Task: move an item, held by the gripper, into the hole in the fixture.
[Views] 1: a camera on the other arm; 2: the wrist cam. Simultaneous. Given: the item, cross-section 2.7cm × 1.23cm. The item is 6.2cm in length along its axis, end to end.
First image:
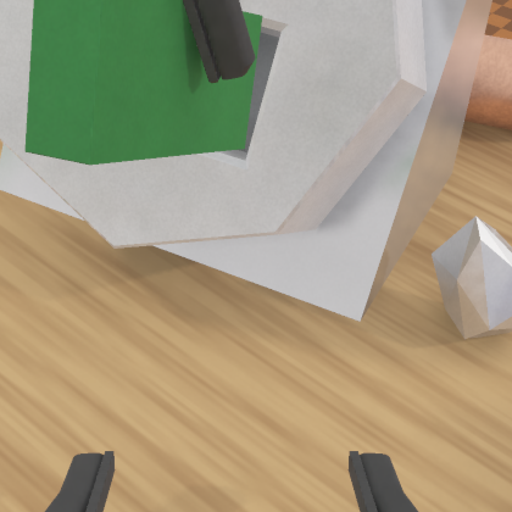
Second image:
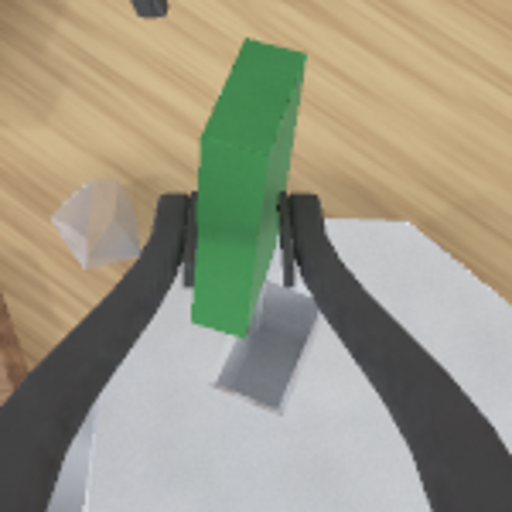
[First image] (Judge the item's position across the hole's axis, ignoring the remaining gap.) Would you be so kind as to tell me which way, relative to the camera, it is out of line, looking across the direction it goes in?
Toward the camera
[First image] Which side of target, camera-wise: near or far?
Near.
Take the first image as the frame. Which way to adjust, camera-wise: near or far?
Far.
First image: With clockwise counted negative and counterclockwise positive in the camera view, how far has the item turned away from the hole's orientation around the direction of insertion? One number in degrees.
+7°
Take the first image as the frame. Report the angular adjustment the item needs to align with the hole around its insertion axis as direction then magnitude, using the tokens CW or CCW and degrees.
CW 7
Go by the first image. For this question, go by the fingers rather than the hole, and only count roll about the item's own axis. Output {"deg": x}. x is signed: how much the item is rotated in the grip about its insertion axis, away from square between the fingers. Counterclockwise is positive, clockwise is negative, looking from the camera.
{"deg": -17}
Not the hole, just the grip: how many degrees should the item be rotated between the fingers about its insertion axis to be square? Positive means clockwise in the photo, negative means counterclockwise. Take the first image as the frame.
-17°
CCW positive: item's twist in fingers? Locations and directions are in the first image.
-17°
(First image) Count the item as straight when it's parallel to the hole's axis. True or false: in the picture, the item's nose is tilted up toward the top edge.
True
